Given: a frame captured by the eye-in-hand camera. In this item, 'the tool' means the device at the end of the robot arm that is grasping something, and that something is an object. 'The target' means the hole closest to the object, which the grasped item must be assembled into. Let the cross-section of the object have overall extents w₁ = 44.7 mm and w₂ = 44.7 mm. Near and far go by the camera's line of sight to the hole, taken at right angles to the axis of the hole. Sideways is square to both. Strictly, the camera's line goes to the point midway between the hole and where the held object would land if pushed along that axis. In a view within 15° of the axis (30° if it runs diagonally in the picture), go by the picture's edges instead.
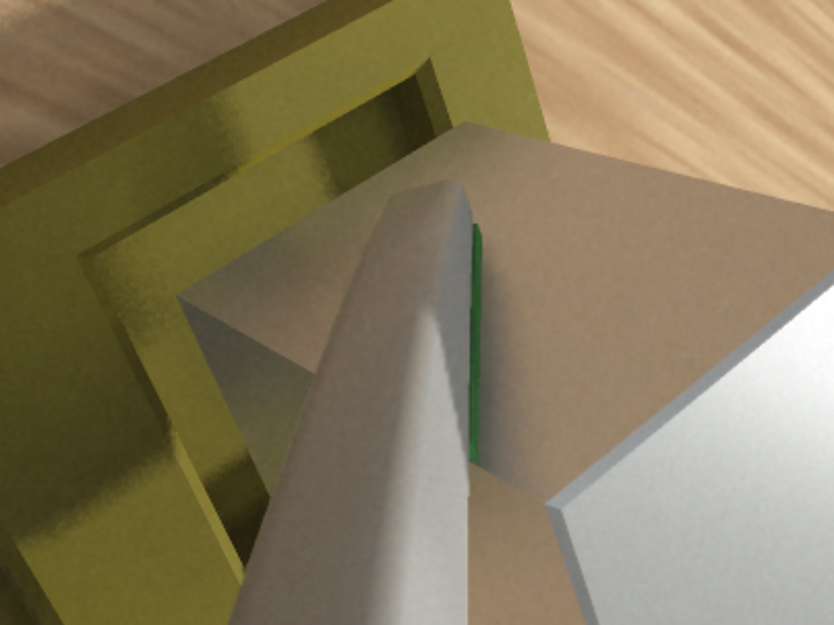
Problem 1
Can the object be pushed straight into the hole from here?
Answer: Yes. It's lined up and straight, so guide it straight in.
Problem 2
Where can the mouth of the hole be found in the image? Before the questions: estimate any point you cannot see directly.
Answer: (336, 324)
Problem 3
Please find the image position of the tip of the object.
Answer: (382, 346)
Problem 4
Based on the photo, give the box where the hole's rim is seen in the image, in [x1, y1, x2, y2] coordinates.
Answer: [96, 75, 521, 573]
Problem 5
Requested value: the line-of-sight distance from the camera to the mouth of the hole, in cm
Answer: 18.8 cm
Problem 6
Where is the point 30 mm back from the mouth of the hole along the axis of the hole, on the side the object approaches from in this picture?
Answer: (464, 388)
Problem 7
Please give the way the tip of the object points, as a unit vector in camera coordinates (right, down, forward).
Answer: [-0.62, -0.22, 0.76]
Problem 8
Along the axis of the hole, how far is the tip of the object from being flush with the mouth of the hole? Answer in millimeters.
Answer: 14 mm
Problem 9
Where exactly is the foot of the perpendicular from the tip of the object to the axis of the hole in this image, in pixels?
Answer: (392, 352)
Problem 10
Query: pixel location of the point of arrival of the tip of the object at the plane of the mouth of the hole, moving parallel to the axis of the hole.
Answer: (326, 318)
